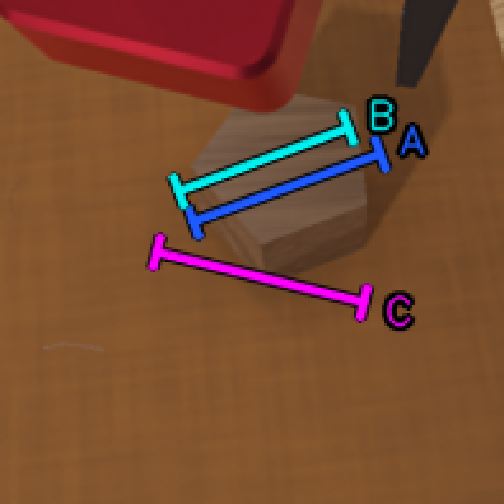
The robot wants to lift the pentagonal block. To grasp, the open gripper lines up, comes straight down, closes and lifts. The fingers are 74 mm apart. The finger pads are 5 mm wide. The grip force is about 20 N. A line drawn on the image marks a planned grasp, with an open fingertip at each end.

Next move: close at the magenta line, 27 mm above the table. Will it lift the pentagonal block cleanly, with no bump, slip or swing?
No
